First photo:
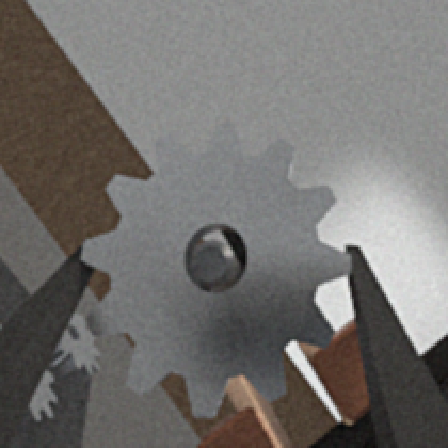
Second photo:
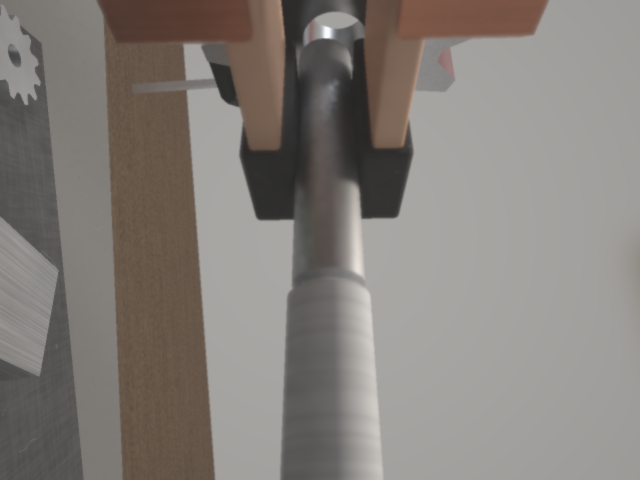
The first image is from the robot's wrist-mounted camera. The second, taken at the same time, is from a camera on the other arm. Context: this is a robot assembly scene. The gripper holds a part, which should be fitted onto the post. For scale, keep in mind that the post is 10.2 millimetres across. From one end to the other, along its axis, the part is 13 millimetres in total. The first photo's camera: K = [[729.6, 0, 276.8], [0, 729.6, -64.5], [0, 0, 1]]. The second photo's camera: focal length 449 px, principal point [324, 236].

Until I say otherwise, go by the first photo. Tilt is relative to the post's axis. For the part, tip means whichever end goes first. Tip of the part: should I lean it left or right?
Right.

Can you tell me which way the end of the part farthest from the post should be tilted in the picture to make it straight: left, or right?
Left

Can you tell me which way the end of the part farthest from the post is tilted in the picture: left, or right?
Right

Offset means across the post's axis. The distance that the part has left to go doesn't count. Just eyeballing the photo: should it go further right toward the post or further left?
It should go further left.
